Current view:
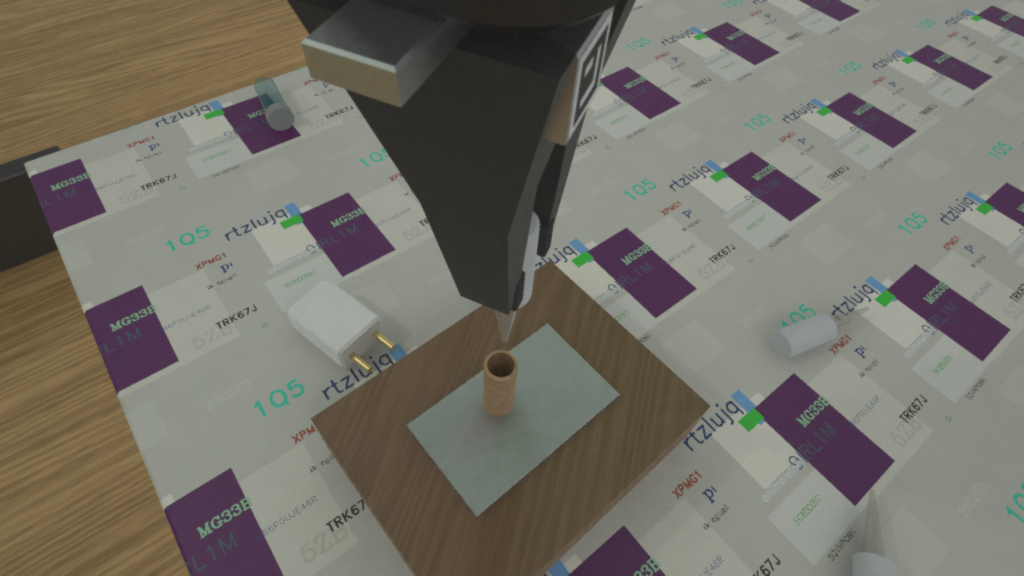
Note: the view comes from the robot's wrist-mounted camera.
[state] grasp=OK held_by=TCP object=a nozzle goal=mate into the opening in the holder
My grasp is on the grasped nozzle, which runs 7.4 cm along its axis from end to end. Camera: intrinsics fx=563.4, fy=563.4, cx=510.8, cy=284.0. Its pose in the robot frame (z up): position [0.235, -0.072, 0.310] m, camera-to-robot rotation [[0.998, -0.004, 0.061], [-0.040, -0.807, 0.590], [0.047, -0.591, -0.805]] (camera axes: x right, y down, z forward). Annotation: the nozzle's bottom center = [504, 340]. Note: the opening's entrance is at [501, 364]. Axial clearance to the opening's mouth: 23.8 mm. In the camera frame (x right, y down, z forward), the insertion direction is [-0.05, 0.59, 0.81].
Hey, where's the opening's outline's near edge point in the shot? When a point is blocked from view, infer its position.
[500, 377]
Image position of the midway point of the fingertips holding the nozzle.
[507, 267]
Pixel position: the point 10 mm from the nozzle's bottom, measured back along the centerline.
[504, 327]
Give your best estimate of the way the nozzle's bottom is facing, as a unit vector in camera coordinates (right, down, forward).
[-0.04, 0.57, 0.82]
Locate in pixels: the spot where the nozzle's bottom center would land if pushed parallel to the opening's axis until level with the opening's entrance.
[502, 367]
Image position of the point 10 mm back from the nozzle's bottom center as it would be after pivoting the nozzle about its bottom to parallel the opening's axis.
[505, 327]
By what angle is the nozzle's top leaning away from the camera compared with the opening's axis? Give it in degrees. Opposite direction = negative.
-1
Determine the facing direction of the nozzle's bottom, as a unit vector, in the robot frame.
[0.01, 0.02, -1.00]
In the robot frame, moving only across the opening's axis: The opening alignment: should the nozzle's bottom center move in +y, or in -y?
+y
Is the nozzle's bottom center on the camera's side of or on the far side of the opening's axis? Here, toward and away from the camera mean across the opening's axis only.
Camera's side
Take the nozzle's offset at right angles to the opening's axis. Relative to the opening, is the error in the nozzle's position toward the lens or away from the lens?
Toward the lens
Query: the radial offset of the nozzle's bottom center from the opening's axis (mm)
1.5
